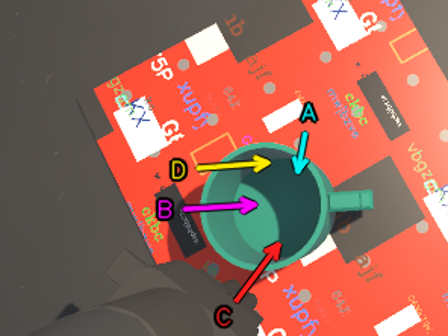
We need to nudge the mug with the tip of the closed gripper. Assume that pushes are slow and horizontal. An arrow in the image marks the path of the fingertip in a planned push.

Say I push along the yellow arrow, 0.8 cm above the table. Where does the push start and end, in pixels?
From (198, 168) to (267, 162)

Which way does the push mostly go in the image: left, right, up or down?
right

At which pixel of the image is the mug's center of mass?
(284, 205)

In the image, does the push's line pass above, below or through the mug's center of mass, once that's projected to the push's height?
Above it

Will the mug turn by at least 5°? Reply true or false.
true
